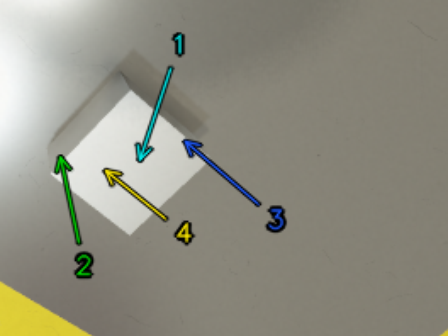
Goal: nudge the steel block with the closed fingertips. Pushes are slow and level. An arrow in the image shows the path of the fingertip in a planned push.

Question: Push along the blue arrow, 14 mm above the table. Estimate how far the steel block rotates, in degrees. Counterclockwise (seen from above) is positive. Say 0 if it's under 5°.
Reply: 22
